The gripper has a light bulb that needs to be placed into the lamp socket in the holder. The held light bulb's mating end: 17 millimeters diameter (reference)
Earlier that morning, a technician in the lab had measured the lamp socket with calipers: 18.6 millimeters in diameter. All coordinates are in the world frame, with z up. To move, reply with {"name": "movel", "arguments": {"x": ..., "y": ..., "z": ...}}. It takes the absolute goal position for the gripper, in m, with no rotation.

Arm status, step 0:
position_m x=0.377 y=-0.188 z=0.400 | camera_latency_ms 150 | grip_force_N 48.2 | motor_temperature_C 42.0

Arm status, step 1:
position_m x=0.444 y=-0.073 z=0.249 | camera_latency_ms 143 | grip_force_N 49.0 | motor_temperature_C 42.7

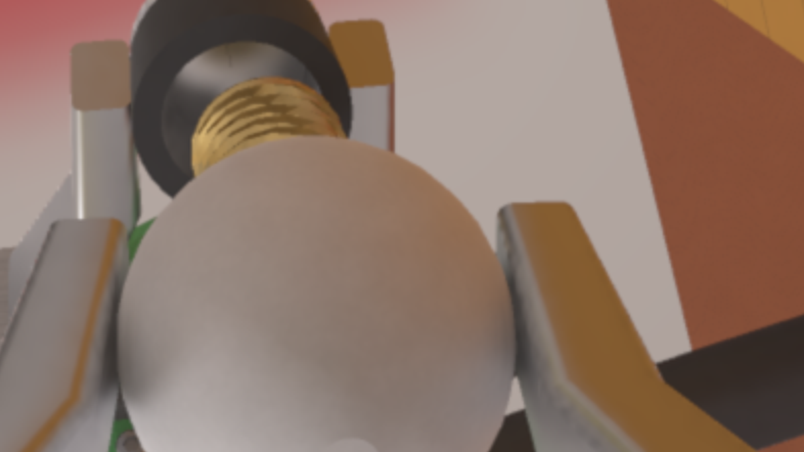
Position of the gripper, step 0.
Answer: x=0.377 y=-0.188 z=0.400
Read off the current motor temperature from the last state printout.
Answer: 42.7 C
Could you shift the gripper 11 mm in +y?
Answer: {"name": "movel", "arguments": {"x": 0.444, "y": -0.062, "z": 0.249}}
